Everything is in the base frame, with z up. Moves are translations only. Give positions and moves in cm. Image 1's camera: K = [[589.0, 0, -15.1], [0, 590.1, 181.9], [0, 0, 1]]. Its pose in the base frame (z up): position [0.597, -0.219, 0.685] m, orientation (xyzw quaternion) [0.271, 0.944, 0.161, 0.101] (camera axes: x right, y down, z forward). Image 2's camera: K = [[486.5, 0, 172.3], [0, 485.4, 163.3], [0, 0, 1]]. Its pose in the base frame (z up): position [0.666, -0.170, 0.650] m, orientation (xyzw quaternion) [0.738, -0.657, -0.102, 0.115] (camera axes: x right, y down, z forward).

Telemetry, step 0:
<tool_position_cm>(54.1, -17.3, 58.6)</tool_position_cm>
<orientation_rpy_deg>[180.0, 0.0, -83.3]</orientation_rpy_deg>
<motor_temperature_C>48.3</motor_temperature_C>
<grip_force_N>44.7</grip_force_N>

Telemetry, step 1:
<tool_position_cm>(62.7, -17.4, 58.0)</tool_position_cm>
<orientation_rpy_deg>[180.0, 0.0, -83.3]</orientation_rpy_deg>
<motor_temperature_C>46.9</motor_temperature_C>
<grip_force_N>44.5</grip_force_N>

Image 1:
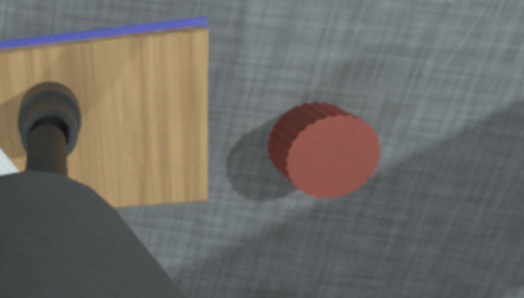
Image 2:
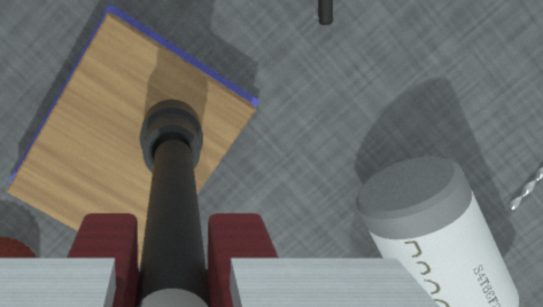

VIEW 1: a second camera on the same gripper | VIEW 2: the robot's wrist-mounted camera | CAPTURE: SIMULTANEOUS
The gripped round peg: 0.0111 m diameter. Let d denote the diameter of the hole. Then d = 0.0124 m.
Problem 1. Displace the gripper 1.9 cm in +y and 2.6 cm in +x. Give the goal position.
(65.3, -15.5, 58.0)
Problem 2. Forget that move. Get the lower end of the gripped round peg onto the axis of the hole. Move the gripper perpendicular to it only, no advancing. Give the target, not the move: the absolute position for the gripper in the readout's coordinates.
(62.7, -17.3, 58.0)
